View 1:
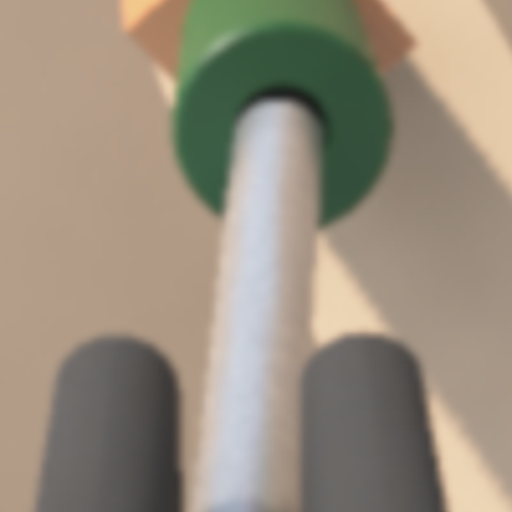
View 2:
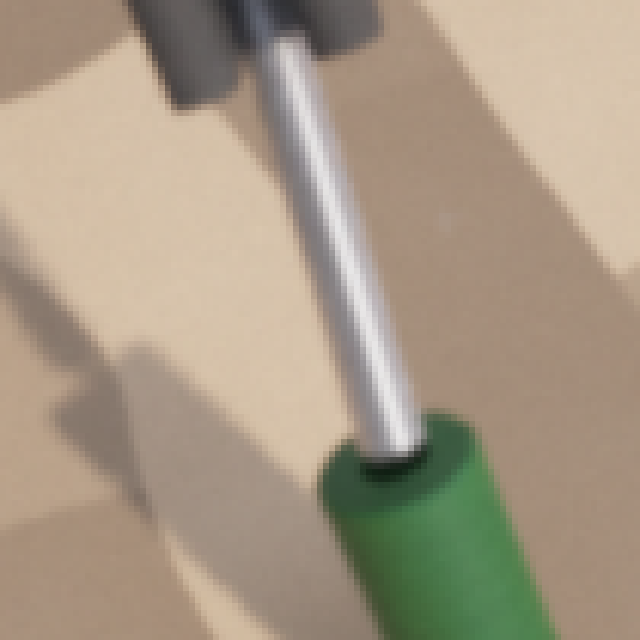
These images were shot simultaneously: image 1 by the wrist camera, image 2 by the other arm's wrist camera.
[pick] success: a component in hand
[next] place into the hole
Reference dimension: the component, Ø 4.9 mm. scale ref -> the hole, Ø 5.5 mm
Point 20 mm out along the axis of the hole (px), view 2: (300, 240)
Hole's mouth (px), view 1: (282, 131)
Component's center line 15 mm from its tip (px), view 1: (265, 300)
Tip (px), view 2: (393, 451)
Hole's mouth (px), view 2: (394, 459)
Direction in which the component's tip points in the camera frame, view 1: [0.06, -0.68, 0.73]
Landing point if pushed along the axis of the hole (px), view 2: (396, 460)
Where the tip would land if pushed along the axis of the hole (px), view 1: (279, 128)
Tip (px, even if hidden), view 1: (279, 131)
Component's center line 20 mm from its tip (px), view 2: (317, 195)
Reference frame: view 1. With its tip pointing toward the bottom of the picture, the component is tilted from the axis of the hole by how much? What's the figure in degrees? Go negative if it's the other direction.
-21
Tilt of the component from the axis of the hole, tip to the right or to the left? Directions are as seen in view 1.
Right
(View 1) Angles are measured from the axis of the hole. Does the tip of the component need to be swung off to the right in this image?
No.
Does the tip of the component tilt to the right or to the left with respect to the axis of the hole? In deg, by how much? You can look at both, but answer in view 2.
Left, 6°
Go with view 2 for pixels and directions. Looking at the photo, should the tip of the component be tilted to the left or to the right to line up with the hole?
To the right.
